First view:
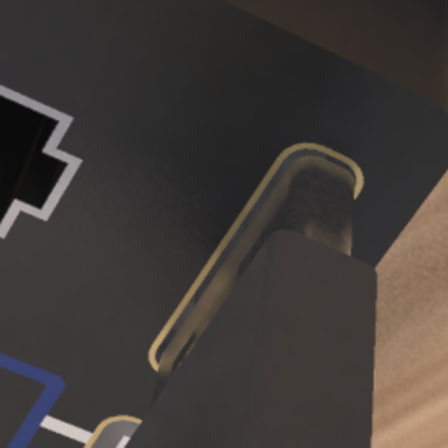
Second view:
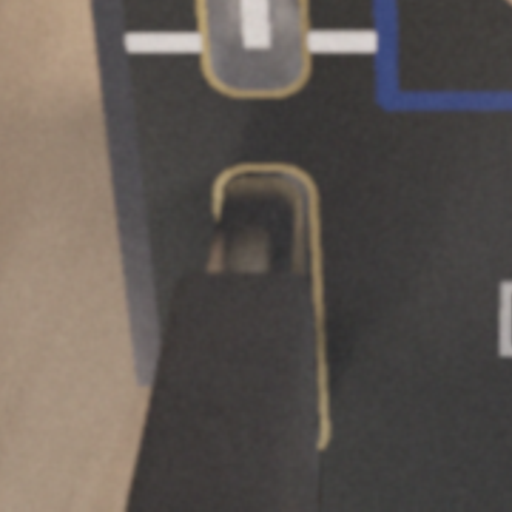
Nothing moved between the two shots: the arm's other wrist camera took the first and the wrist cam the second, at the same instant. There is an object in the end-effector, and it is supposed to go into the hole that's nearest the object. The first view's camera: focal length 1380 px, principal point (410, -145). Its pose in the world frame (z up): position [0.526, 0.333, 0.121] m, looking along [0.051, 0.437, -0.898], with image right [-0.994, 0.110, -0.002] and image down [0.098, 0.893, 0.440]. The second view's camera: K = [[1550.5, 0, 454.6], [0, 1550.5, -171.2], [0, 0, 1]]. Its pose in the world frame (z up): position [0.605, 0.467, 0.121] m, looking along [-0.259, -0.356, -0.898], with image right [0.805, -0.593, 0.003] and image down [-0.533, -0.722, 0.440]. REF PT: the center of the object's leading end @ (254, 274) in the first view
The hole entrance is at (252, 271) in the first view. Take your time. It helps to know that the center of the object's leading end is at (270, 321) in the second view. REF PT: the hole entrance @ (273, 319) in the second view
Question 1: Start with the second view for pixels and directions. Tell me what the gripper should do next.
It's lined up and straight, so push it straight in.
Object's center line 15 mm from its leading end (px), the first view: (231, 426)
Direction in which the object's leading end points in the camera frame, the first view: [0.00, -0.44, 0.90]
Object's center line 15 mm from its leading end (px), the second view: (246, 494)
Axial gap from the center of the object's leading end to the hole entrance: 0.2 mm
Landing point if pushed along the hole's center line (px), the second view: (270, 319)
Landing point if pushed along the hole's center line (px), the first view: (254, 272)
